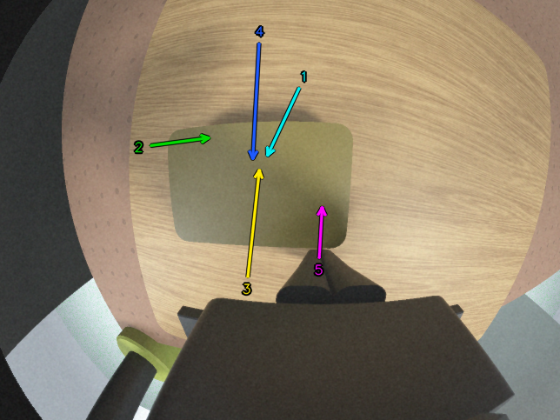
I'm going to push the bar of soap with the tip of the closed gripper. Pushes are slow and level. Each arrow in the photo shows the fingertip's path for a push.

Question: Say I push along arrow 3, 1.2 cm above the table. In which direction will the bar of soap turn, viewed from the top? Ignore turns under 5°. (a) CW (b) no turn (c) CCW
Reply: b
